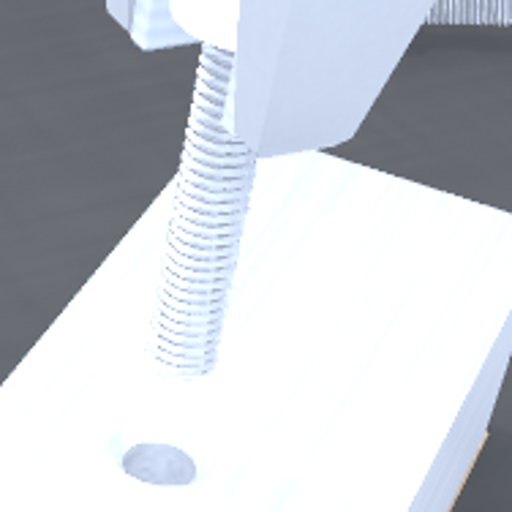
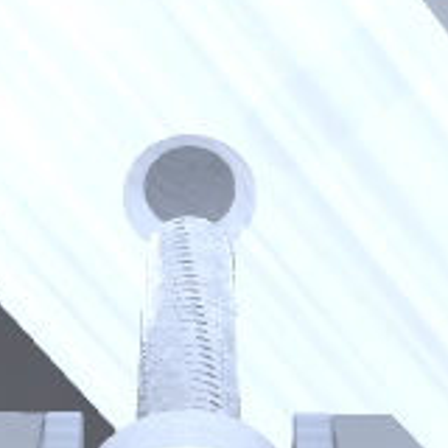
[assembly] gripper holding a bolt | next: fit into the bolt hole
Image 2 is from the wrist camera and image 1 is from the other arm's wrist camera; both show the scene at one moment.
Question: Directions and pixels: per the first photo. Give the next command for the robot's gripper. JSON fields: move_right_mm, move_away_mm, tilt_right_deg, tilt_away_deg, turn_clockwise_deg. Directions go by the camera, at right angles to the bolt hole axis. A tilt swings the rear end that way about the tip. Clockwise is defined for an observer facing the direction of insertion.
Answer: {"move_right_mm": 0.0, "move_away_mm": 0.0, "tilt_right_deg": 0, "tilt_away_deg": 0, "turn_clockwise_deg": 0}
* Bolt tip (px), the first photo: [179, 361]
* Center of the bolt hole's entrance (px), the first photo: [162, 452]
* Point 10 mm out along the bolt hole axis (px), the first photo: [180, 356]
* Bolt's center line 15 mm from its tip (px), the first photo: [210, 203]
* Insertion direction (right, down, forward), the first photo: [-0.12, 0.72, 0.68]
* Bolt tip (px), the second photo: [189, 255]
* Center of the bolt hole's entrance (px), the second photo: [189, 196]
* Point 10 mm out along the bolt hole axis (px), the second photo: [189, 257]
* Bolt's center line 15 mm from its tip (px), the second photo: [188, 363]
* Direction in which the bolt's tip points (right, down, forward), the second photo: [-0.02, -0.45, 0.89]
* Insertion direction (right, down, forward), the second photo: [-0.02, -0.45, 0.89]
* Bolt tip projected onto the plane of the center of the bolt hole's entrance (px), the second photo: [189, 196]
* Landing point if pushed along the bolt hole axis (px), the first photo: [162, 452]
